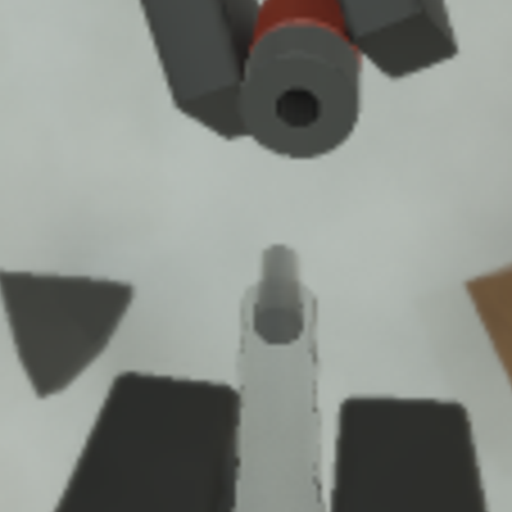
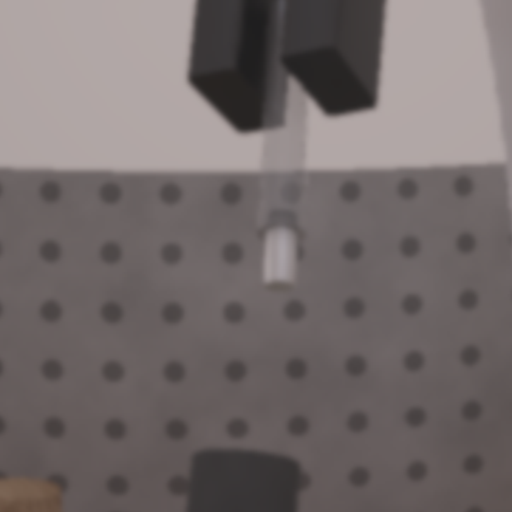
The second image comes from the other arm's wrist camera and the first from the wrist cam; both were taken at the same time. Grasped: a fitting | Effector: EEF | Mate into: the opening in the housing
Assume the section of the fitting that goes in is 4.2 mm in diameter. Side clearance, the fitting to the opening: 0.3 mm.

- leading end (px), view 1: (279,262)
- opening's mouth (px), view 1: (298,107)
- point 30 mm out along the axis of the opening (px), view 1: (277,244)
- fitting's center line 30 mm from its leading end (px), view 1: (276,462)
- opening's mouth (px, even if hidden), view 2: (246,458)
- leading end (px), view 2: (279,286)
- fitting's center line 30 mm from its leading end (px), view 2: (285,105)
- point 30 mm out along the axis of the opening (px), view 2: (266,238)
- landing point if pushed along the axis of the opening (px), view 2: (264,466)
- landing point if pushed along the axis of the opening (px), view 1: (296,148)

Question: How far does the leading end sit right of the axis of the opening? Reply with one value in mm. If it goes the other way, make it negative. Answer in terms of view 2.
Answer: +2.3

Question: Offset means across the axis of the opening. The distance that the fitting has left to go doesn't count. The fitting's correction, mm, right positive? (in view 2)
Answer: -2.3 mm

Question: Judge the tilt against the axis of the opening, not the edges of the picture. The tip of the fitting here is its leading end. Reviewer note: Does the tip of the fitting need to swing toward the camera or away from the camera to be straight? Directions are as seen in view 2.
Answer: The tip needs to swing 3° away from the camera.

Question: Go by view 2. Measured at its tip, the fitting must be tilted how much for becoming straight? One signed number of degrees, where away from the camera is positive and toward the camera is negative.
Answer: +3°

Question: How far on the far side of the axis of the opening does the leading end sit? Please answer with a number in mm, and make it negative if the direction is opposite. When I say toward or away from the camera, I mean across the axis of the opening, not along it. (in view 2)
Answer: +4.4

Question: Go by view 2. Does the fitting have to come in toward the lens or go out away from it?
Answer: in

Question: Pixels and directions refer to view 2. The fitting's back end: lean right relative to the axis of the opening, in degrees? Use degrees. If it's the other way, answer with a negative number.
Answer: -3

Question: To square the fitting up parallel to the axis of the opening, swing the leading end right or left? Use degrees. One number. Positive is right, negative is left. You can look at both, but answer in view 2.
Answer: -3
